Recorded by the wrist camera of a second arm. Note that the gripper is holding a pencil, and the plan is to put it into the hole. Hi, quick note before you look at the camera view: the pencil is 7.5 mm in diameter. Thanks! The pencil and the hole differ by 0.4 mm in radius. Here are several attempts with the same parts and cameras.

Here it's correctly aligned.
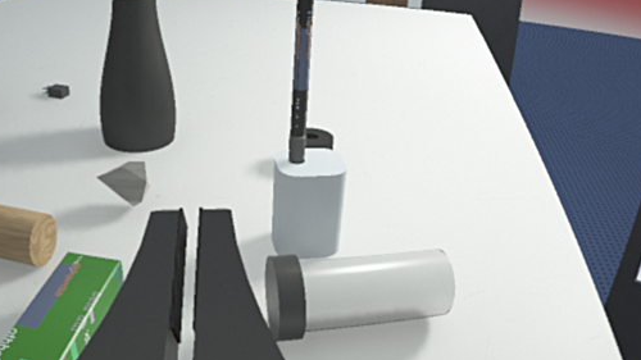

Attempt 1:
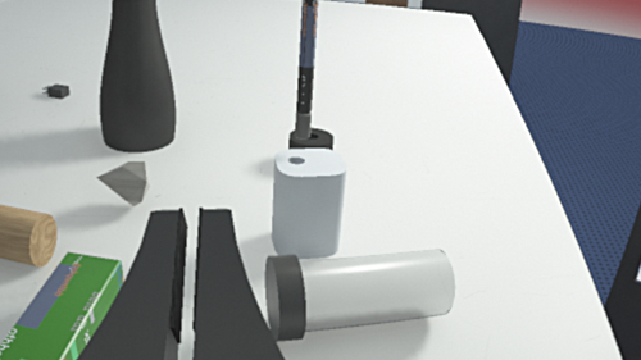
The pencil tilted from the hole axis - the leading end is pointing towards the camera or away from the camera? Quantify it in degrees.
0°
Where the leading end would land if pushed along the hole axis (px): [301, 152]

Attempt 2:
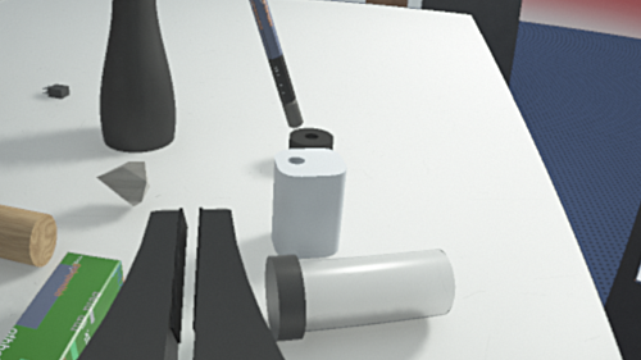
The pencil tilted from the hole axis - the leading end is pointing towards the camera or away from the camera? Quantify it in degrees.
3° away
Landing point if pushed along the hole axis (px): [294, 154]

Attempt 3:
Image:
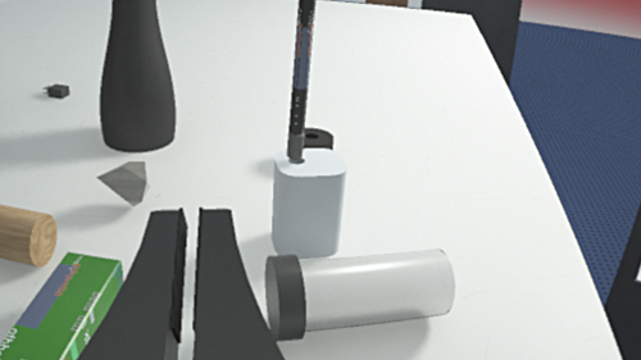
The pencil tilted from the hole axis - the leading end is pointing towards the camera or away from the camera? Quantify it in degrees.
4° away
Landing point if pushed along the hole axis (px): [294, 161]

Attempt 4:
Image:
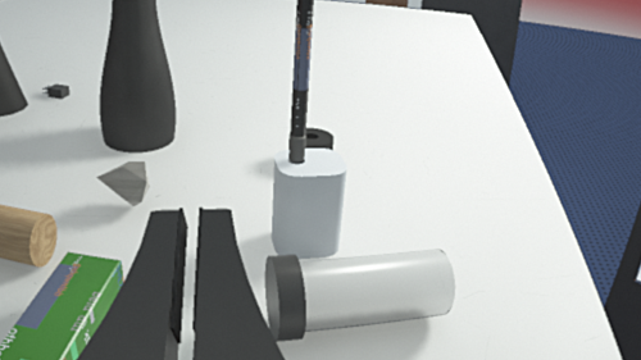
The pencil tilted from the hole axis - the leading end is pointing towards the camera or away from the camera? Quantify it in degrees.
0°
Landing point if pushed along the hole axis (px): [296, 160]

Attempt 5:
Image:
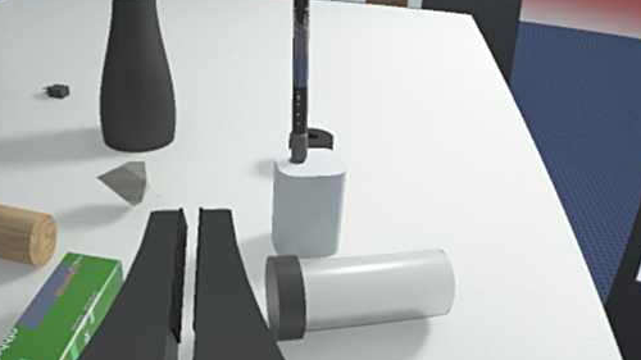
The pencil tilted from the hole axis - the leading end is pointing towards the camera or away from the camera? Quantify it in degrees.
5° towards
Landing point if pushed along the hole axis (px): [299, 160]

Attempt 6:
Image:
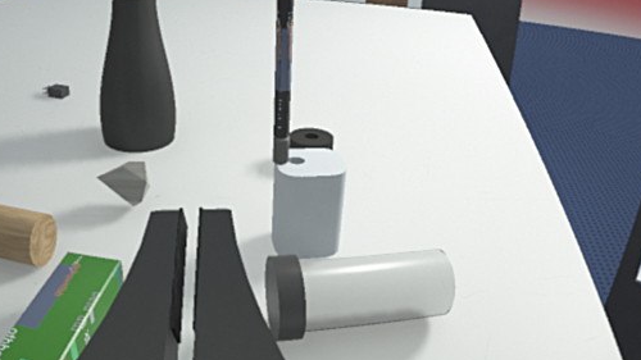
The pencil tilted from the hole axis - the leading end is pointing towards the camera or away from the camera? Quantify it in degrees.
1° towards
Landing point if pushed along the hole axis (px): [280, 162]

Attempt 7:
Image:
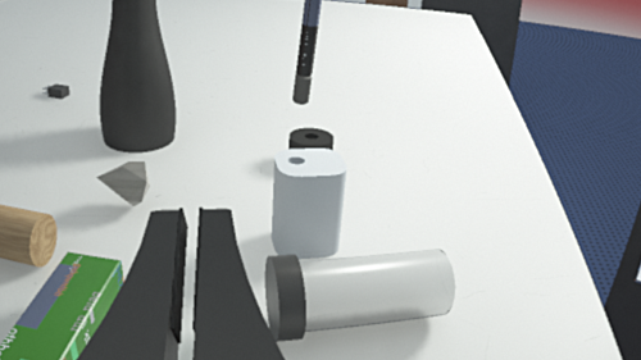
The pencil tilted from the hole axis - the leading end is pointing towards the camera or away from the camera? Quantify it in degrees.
0°
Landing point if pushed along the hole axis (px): [296, 163]
